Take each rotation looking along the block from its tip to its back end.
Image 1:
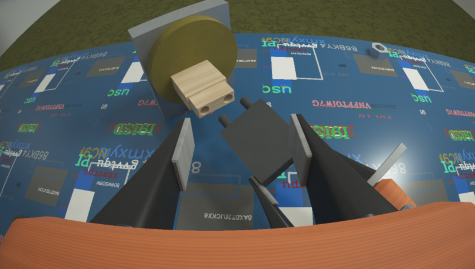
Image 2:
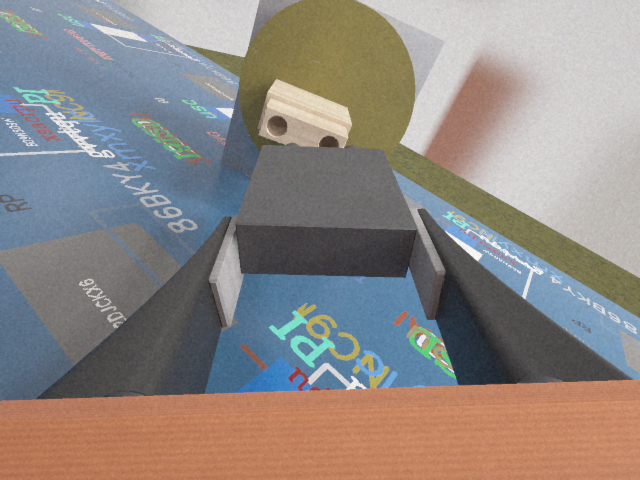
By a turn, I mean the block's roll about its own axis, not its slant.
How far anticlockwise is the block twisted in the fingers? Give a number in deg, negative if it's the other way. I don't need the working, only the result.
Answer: 5
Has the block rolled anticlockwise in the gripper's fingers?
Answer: yes
